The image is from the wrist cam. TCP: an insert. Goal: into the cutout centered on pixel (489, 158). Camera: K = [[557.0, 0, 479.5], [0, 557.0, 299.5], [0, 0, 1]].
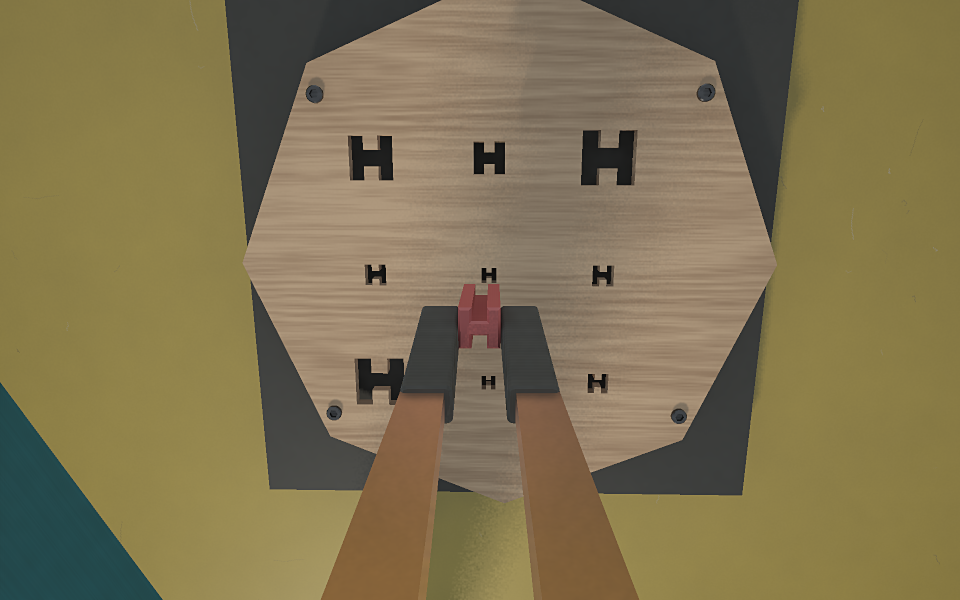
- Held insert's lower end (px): [481, 300]
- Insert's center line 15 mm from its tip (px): [480, 313]
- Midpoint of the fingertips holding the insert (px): [479, 319]
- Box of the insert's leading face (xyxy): [466, 285, 497, 315]
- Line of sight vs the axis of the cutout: 2°
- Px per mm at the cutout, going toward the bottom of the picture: 3.3
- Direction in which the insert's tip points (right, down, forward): [0.02, -0.22, 0.98]
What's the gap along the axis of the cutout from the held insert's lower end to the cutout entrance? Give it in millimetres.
Unclear from nearly end-on: about 13 to 32 mm. A look from the side would help.
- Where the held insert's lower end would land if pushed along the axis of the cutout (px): [483, 281]
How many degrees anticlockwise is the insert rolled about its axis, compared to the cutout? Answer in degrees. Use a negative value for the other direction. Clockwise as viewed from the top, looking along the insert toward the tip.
0
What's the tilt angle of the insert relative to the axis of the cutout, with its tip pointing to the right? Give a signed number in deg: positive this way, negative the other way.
0
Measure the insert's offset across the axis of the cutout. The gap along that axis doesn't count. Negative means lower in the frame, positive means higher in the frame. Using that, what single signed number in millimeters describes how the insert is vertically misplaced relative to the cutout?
-39.2 mm
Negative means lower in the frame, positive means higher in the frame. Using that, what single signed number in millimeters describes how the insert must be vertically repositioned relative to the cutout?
+39.2 mm
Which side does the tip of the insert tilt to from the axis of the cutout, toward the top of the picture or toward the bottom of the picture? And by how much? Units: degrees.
0°
